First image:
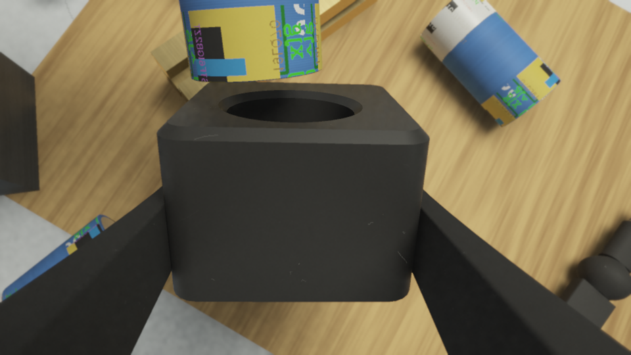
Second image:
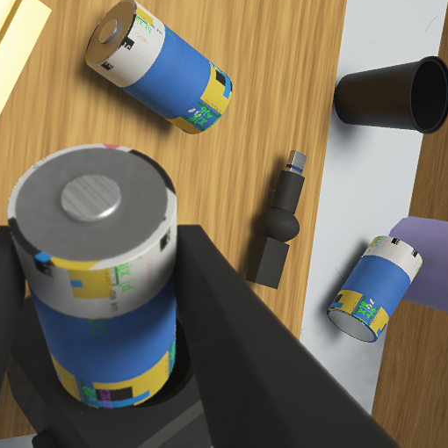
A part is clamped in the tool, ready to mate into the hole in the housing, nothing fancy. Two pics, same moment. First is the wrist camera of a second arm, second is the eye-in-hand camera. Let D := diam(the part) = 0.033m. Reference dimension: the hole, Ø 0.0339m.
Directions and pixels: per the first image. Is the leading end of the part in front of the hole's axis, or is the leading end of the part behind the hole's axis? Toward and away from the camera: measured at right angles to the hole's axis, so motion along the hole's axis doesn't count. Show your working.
The first image: tip at (257, 73), hole at (291, 103)
The second image: tip at (114, 351), hole at (133, 345)
Let g be the gap along the axis, d the offset away from the first image's camera, and s the offset to the right in the first image
s ≈ -8.6 mm
In the first image it looks 7.5 mm out along the axis: 0.98 g + 0.22 d + 0.01 s = 7.5
In the second image it looks -5.2 mm across the axis (right is positive): -0.7 d + 0.71 s = -5.2
Solving: g = 8.0 mm, d = -1.3 mm
Answer: In front

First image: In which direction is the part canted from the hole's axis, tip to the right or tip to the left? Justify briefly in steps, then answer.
Tip at (257, 73)
10 mm back along its center line: (253, 31)
If it were straight, that would be at (256, 31)
The difference has a component of 3.5 px to the left
At about 4.11 px/mm, that's 3.5 / 4.11 = 0.9 mm
Its back end leans asin(0.9 / 10) = 5° that way, so its tip points to the right
Answer: Right

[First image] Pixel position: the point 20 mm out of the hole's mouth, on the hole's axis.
(292, 24)

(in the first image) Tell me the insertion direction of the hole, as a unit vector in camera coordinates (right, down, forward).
[-0.03, 0.93, 0.38]

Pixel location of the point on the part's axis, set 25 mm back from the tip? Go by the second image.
(106, 300)

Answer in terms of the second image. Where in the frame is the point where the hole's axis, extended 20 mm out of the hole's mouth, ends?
(136, 306)

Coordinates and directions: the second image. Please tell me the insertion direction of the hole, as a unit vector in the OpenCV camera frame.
[-0.03, 0.68, 0.73]

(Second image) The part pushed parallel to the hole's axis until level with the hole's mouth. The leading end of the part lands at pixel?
(113, 365)

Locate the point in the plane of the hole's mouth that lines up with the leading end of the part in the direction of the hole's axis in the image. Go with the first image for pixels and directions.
(258, 104)

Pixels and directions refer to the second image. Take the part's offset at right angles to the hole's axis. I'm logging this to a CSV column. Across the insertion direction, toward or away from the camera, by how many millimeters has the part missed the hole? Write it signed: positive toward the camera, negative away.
6.9

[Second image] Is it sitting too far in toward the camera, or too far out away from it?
Too far in toward the camera
